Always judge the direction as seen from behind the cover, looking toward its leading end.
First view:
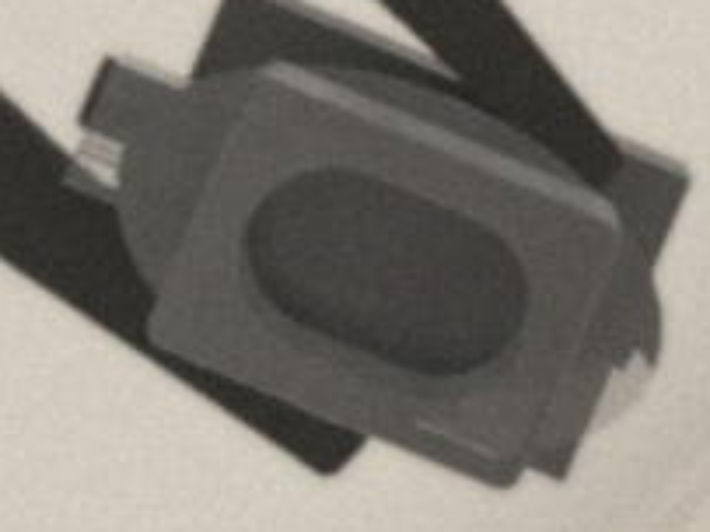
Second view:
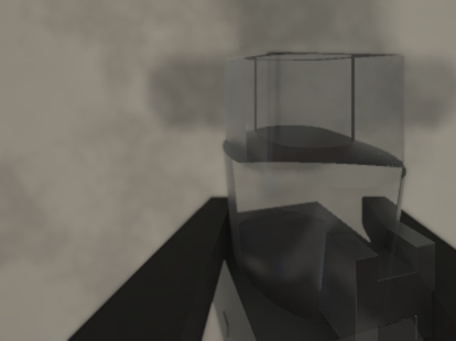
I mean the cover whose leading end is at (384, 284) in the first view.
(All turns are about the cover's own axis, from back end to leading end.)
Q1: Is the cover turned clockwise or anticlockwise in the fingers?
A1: clockwise
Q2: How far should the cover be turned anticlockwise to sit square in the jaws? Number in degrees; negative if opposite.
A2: 20
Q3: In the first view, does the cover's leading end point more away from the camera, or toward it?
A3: toward
